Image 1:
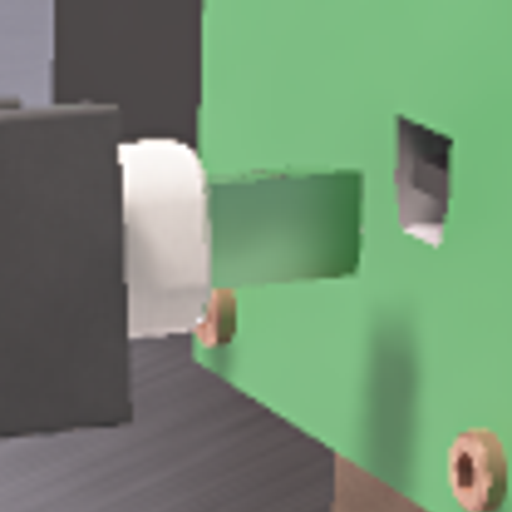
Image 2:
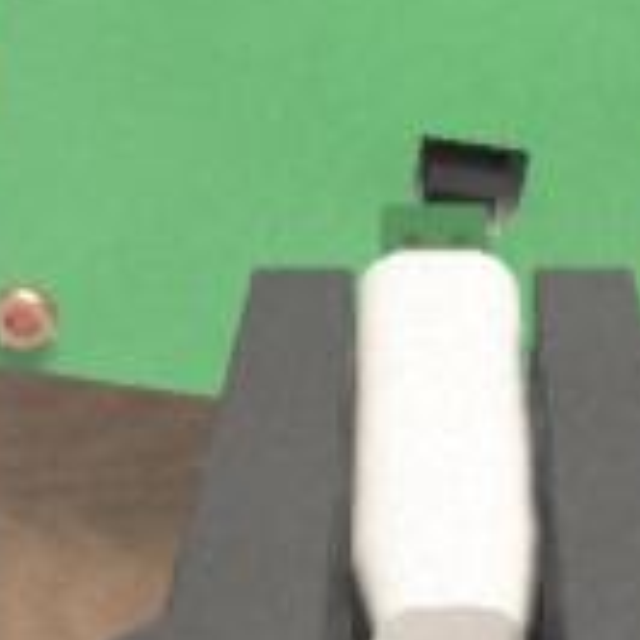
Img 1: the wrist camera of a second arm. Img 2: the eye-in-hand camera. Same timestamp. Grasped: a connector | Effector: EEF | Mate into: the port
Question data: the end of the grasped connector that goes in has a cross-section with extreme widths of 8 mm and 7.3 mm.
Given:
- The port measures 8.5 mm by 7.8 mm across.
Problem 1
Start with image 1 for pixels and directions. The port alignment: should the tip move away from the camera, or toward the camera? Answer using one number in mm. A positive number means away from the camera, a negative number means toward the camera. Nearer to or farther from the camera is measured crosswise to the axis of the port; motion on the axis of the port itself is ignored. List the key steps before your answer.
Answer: Image 1: tip at (339, 220), port at (421, 182)
Image 2: tip at (434, 245), port at (467, 187)
Let g be the gap along the axis, d the offset away from image 1's camera, and s the offset downward in image 1
s ≈ 2.1 mm
In image 1 it looks 5.8 mm out along the axis: 0.9 g + 0.43 d = 5.8
In image 2 it looks -2.7 mm across the axis (right is positive): -1.0 d + 0.06 s = -2.7
Solving: g = 5.1 mm, d = 2.8 mm
Answer: -2.8
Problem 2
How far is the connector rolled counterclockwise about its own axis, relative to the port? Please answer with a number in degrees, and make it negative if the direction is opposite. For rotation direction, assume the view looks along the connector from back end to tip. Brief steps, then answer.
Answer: Across its tip, its midline runs from (337, 167) to (340, 272)
Matched to the port, that would run from (341, 168) to (336, 271)
So it's rolled about 9° counterclockwise
Answer: +9
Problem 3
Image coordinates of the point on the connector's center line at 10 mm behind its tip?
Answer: (206, 233)
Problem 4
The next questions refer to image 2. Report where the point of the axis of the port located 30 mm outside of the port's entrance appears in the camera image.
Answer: (472, 397)
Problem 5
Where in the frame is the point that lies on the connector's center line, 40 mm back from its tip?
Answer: (445, 566)
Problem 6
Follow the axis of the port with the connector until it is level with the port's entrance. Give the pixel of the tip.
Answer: (434, 213)
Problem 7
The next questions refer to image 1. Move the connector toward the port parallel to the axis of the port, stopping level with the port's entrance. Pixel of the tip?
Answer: (406, 214)
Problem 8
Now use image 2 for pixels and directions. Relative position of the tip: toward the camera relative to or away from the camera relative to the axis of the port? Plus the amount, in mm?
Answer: Away, 2.3 mm
